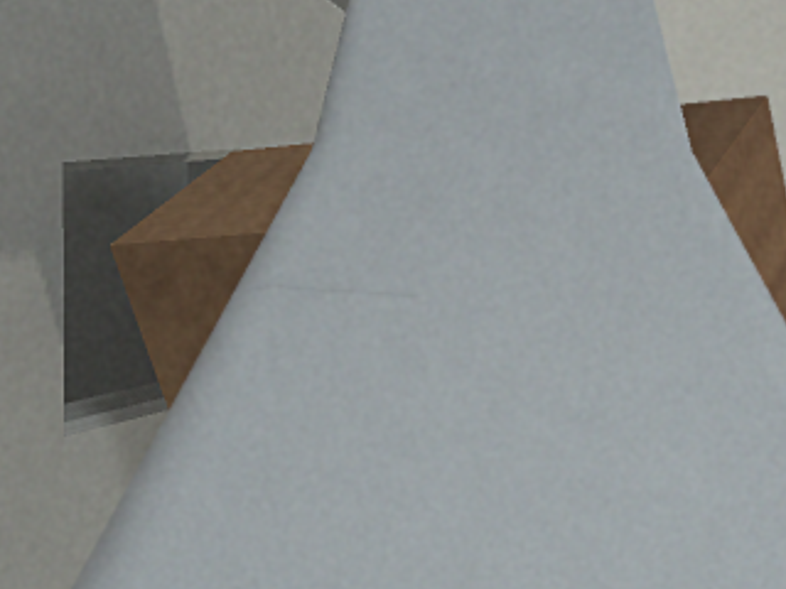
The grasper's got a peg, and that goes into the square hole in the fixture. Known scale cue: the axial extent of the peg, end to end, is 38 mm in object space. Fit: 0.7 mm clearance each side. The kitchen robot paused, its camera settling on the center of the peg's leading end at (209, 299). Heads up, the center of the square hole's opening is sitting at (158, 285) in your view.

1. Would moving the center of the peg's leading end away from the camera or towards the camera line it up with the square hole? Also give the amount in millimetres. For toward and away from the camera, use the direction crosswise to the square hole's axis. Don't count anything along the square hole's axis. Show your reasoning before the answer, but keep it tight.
Tip at (209, 299), square hole at (158, 285)
Gap along the axis ≈ 5.3 mm
Pushed straight in, it lands at (149, 290)
Its miss has a component of 7.4 px towards the camera
Scale that way ≈ 9.78 px/mm
Offset = 7.4 / 9.78 = 0.8 mm
Answer: 0.8 mm away
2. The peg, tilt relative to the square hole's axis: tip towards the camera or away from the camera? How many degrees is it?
3° towards
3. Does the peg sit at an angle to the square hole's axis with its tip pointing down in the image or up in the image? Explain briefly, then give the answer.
Tip at (209, 299)
30 mm back along its center line: (622, 274)
If it were straight, that would be at (604, 357)
The difference has a component of 85.7 px up in the image
At about 16.88 px/mm, that's 85.7 / 16.88 = 5.1 mm
Its tail end leans asin(5.1 / 30) = 10° that way, so its tip points down in the image
Answer: down
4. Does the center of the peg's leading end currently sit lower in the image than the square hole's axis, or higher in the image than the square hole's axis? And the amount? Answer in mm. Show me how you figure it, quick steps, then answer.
Tip at (209, 299), square hole at (158, 285)
Gap along the axis ≈ 5.3 mm
Pushed straight in, it lands at (149, 290)
Its miss has a component of 6.6 px down in the image
Scale that way ≈ 14.54 px/mm
Offset = 6.6 / 14.54 = 0.5 mm
Answer: 0.5 mm lower
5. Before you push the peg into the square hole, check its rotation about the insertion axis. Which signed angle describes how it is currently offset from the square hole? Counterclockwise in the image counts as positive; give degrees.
+20°
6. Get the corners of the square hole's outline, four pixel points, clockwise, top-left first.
(71, 172), (236, 158), (234, 383), (72, 423)
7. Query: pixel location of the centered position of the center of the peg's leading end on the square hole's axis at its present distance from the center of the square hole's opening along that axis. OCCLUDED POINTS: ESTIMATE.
(217, 293)
